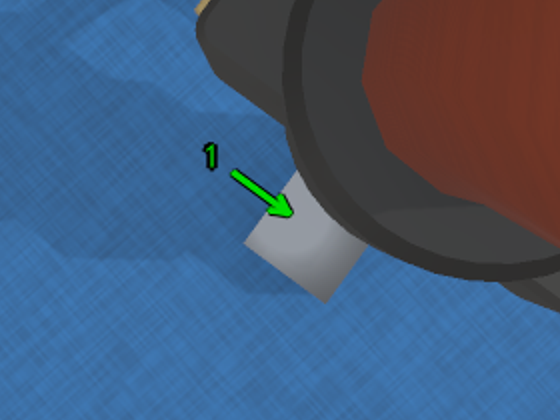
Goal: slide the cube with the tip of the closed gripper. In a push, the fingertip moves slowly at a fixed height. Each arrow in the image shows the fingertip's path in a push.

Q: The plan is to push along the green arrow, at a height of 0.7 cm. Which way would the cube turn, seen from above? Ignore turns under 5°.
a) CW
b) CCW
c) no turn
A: c

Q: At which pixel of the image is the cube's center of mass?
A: [312, 231]

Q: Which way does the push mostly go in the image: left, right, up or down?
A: right

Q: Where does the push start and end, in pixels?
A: From [234, 173] to [288, 213]
